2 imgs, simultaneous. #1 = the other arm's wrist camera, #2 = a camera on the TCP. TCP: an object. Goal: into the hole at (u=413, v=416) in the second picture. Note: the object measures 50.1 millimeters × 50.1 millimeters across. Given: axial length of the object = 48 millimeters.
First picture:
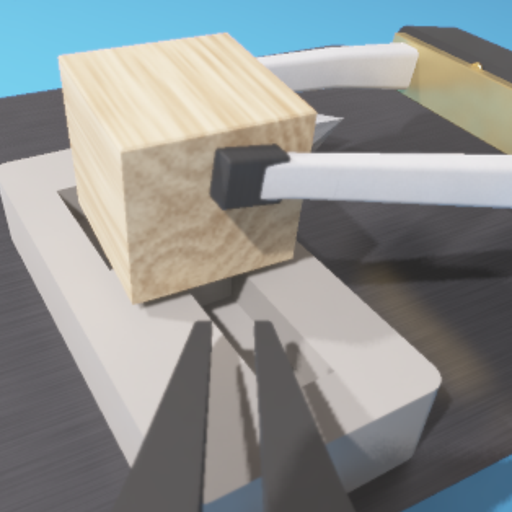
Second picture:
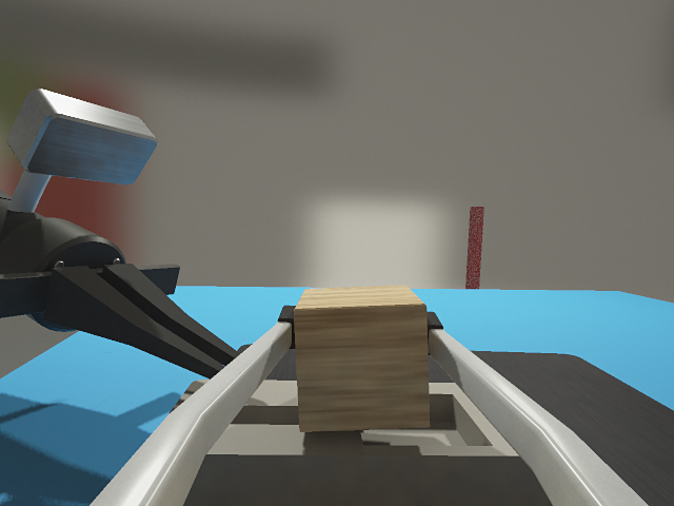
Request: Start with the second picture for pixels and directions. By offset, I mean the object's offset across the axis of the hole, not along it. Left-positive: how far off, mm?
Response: 23.1 mm

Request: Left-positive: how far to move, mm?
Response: -23.1 mm

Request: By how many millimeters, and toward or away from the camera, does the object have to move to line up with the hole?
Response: 3.9 mm away from the camera.

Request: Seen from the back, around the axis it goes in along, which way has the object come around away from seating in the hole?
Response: Clockwise

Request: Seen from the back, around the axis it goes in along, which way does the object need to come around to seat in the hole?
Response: Counterclockwise

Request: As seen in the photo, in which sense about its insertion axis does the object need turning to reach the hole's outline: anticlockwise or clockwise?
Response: anticlockwise

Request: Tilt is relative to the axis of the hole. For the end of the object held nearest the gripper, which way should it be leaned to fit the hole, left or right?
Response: right
